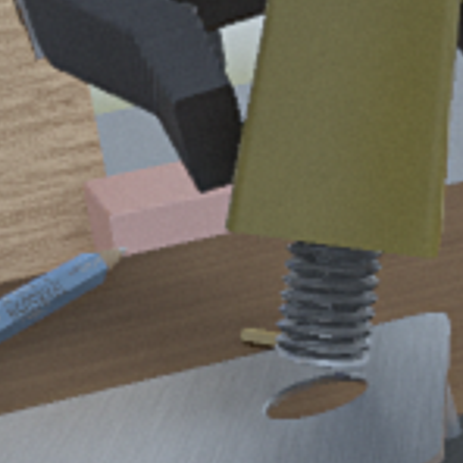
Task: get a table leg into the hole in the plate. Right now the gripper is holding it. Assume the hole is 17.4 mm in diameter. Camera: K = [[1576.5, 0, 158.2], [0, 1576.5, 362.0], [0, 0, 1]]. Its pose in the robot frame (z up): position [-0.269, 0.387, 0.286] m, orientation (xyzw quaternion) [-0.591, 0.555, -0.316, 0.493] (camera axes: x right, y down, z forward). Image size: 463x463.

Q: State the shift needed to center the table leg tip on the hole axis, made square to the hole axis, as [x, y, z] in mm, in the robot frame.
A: [-2.4, 2.2, -0.3]

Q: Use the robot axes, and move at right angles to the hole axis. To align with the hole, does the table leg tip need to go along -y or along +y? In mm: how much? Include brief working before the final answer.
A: Move right ≈ -2.6 mm, along [0.19, -0.97, 0.13]
Move farther from the camera ≈ -2.0 mm, along [0.98, 0.19, -0.03]
y: -2.6 × -0.97 + -2.0 × 0.19 = 2.1 mm
=> 2.1 mm +y

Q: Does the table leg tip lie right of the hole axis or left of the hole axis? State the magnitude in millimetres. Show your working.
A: Leading end at [320, 356], hole at [315, 395]
Gap along the axis ≈ 5.5 mm
Pushed straight in, it lands at [330, 387]
Its miss has a component of 16.0 px right
Scale that way ≈ 6.09 px/mm
Offset = 16.0 / 6.09 = 2.6 mm
=> 2.6 mm right

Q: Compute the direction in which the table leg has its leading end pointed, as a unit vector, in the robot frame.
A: [-0.12, 0.25, -0.96]

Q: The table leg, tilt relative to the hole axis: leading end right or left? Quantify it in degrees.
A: 23° left

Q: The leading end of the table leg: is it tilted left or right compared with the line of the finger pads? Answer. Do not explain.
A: left
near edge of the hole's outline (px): [320, 412]
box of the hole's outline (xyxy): [265, 373, 367, 418]
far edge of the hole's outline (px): [311, 379]
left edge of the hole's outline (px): [265, 410]
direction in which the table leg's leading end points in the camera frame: [-0.10, 0.96, 0.25]
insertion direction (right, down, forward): [0.30, 0.91, 0.28]
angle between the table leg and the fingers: 72°
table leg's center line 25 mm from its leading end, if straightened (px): [278, 214]
